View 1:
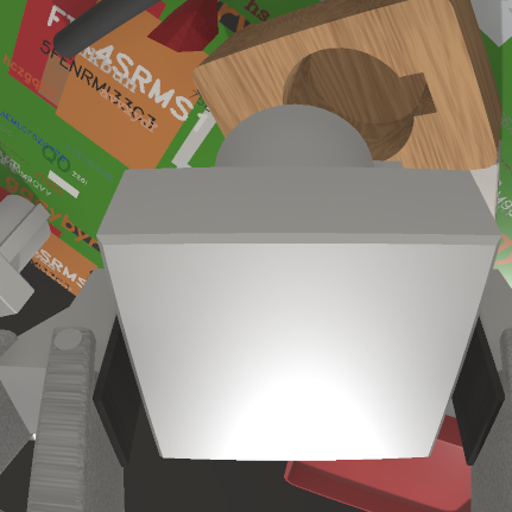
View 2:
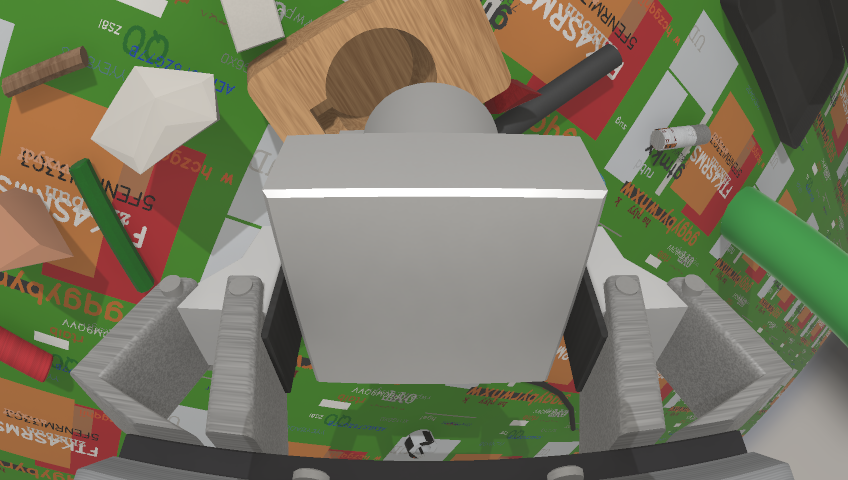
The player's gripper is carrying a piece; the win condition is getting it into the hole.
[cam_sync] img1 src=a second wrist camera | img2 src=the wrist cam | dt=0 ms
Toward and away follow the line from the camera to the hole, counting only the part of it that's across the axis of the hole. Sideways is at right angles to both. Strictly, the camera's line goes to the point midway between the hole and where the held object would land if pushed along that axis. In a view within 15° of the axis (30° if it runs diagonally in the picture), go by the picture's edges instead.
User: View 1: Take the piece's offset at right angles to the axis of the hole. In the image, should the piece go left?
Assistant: No

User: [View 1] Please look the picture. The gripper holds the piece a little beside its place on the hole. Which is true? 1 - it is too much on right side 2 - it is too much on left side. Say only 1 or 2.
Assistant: 2

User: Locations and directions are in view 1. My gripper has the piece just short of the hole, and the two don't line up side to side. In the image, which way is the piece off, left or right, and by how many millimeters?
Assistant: Left, 3.7 mm

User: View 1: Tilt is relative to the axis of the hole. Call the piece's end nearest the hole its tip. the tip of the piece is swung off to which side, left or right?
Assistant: left

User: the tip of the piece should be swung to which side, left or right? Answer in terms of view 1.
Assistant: right

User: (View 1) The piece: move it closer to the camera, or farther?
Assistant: Farther

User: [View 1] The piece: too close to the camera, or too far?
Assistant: Too close

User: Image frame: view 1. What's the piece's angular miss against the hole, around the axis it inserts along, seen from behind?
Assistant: 25 degrees clockwise

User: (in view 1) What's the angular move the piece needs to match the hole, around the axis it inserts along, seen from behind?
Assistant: 25 degrees counterclockwise

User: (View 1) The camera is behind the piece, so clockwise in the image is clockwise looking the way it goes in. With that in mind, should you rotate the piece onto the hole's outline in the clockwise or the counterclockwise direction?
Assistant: Rotate it in the counterclockwise direction.

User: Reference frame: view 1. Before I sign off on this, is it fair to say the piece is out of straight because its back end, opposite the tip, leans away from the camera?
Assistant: No

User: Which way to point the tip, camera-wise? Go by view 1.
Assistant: Toward the camera.

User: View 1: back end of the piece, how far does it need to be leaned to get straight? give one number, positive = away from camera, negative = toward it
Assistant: +15°
